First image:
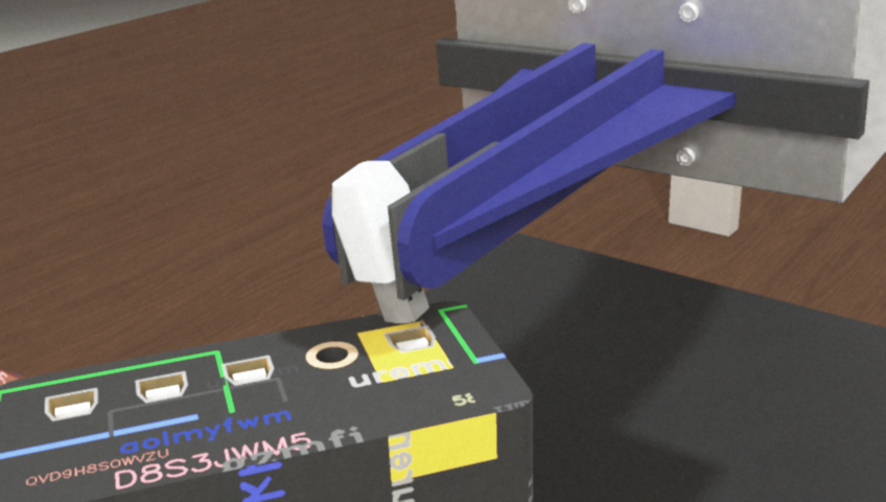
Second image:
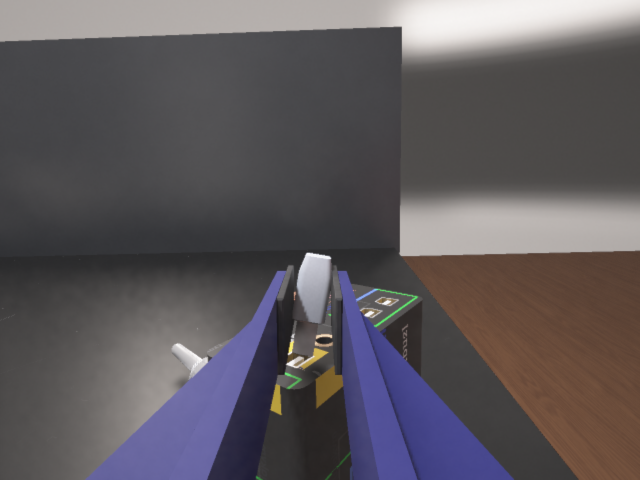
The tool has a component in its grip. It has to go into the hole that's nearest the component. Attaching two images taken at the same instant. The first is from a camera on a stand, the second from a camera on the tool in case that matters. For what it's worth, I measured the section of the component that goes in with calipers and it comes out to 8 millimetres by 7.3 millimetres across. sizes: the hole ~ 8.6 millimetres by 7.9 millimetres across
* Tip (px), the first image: [409, 313]
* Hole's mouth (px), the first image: [411, 339]
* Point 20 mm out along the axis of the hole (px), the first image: [407, 255]
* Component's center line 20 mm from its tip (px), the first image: [381, 232]
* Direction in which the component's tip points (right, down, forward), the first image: [0.28, 0.87, 0.41]
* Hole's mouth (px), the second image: [295, 358]
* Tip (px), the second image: [302, 351]
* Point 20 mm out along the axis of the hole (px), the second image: [293, 305]
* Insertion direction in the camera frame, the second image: [0.03, 0.98, 0.19]
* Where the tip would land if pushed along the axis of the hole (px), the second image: [302, 362]
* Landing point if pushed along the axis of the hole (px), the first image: [410, 330]
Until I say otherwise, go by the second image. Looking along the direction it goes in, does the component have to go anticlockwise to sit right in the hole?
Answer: No
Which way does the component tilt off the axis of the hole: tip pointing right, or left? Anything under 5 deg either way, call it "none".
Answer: Left
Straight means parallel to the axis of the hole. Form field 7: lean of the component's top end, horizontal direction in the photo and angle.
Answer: Right, 12°
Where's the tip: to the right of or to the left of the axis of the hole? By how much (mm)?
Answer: 2 mm right
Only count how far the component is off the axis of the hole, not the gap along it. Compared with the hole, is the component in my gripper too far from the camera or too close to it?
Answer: It's too close to the camera.
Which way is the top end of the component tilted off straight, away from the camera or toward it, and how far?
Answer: Away from the camera, 8 degrees
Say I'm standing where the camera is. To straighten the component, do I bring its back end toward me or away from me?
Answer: Toward
